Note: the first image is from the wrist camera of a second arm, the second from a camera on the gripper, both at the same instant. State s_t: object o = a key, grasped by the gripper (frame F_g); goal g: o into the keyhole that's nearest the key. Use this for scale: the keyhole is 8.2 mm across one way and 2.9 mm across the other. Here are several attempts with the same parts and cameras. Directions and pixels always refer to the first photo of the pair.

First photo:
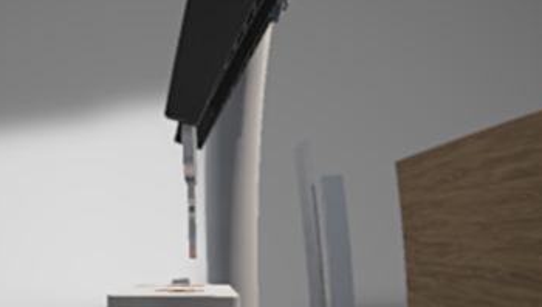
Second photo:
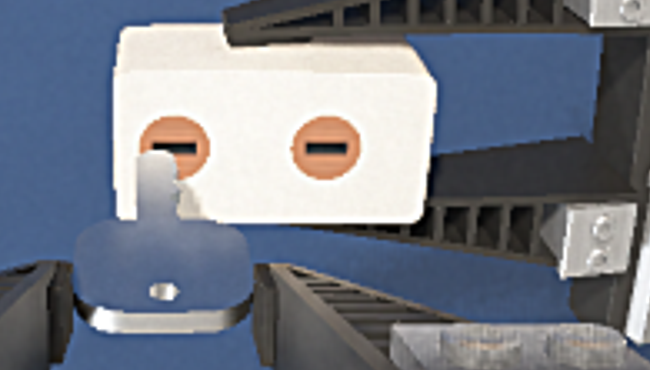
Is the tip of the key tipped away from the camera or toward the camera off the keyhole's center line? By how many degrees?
2° away
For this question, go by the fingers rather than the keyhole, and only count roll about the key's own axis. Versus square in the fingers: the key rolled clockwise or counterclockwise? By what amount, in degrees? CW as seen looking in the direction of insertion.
0°
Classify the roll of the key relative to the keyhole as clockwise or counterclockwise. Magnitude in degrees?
1° clockwise
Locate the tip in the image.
[193, 258]
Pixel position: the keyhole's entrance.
[184, 286]

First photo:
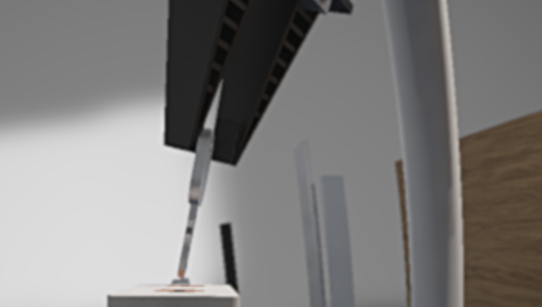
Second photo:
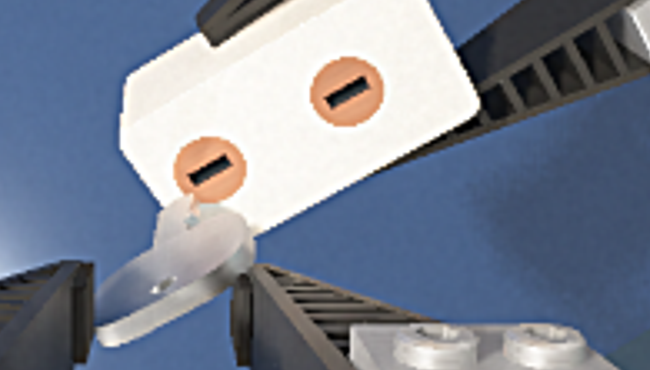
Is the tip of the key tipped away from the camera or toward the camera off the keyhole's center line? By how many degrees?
4° away
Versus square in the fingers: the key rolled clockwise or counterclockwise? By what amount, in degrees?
31° counterclockwise
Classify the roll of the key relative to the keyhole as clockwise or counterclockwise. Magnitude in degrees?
2° clockwise
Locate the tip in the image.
[180, 277]
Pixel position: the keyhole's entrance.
[184, 286]
